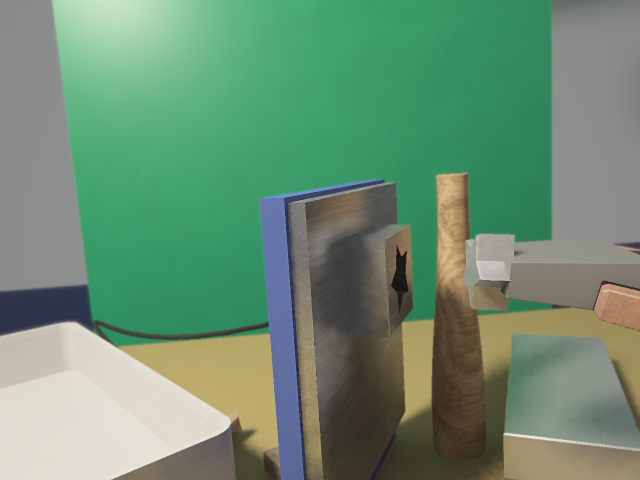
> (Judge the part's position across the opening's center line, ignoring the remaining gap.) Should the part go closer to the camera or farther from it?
Farther
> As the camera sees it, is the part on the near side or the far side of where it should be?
the near side
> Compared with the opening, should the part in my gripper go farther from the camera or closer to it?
It should go farther from the camera.
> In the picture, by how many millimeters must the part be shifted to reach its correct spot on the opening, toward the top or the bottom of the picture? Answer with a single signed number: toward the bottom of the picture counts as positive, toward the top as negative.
+3.2 mm
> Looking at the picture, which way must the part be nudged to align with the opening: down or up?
Down
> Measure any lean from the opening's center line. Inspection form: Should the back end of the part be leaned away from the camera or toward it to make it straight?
The back end should be leaned 20.7° toward the camera.
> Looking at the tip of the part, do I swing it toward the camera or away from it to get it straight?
Away
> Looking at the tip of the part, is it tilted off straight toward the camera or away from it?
Toward
